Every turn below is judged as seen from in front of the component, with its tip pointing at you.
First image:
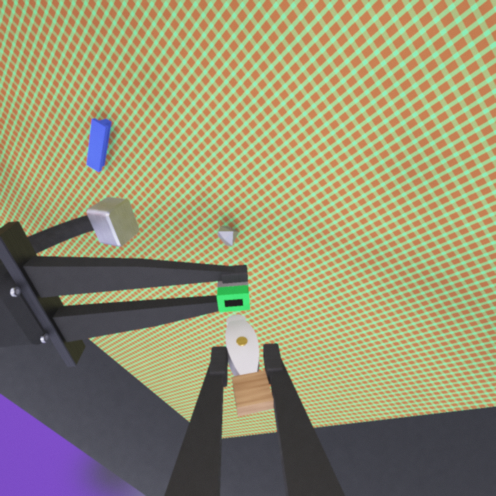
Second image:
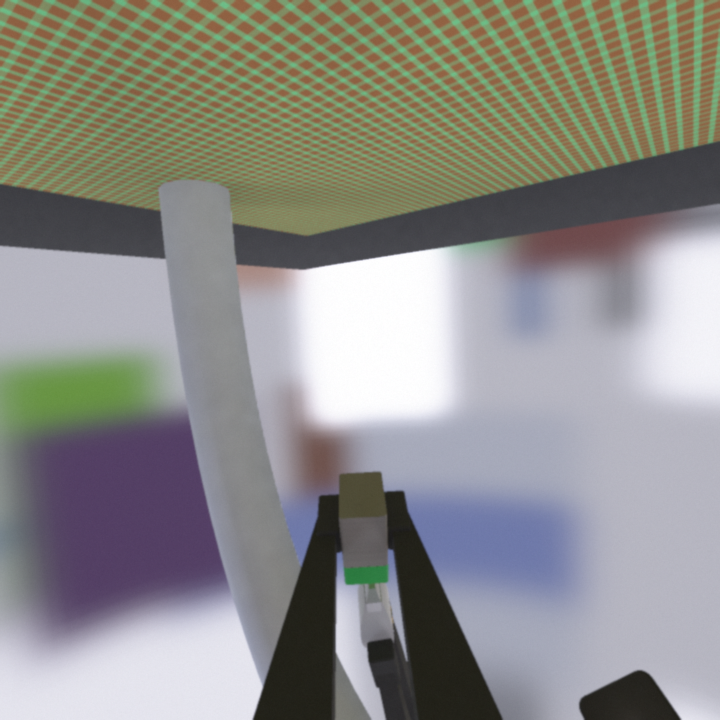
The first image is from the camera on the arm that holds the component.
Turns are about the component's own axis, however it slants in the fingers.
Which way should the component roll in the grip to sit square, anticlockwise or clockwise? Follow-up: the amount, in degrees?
0 deg
